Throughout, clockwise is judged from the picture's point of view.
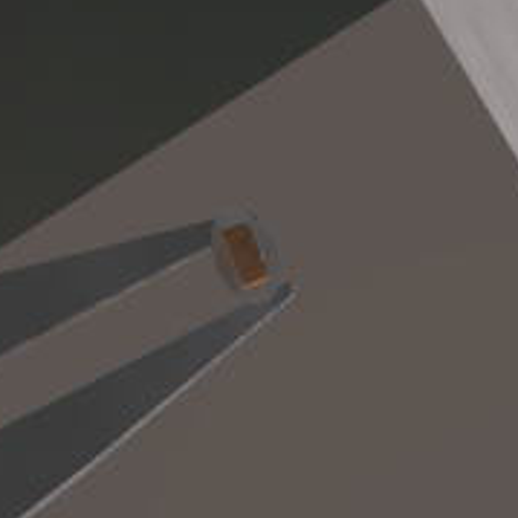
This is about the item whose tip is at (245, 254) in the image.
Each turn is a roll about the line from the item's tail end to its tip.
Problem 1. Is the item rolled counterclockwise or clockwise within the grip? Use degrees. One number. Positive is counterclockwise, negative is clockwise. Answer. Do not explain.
-5
